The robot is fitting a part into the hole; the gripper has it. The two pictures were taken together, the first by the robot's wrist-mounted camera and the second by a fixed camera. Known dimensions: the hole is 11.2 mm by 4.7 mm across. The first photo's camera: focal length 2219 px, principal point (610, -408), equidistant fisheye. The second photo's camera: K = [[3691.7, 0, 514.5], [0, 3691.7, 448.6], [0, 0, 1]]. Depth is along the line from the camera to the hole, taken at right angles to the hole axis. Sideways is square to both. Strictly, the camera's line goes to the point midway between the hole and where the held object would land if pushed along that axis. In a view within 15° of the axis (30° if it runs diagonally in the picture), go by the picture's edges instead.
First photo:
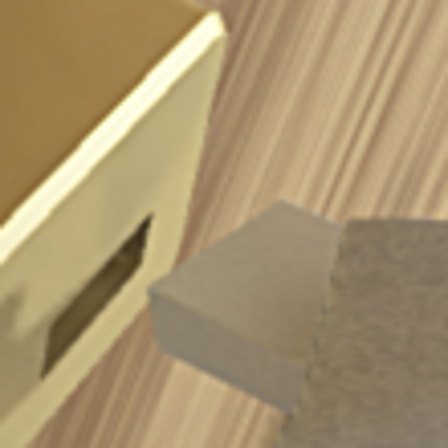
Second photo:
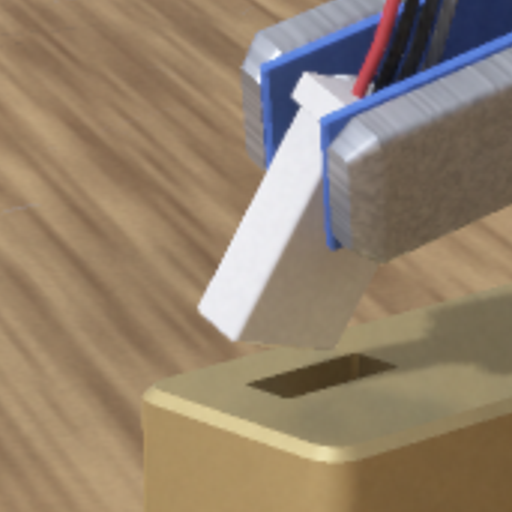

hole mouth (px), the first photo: (97, 294)
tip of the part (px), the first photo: (218, 271)
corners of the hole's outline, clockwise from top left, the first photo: (154, 208), (141, 266), (39, 383), (49, 325)
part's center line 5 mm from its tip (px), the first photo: (283, 302)
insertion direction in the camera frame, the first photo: [-0.90, -0.38, 0.19]
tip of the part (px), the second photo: (265, 332)
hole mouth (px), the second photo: (322, 375)
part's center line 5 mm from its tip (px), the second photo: (296, 272)
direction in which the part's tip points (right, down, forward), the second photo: [-0.46, 0.83, 0.32]
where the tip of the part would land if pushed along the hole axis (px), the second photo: (265, 392)
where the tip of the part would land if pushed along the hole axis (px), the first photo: (148, 235)
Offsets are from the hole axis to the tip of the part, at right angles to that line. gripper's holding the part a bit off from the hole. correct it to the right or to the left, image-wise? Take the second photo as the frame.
to the right
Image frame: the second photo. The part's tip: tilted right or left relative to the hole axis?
left
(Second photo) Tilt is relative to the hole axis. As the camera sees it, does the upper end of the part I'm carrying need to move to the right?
No
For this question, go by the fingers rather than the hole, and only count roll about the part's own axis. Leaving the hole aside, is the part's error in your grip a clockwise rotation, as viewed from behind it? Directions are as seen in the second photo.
No
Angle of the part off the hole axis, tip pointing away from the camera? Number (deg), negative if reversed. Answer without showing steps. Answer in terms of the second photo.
+3.4
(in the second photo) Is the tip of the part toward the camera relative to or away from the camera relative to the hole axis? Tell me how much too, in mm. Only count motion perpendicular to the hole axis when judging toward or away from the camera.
toward, 4 mm
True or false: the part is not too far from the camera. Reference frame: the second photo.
True
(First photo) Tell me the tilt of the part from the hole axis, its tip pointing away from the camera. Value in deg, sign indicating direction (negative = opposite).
+26.1
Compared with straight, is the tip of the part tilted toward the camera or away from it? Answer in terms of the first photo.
The tip is tilted 26.1° away from the camera.
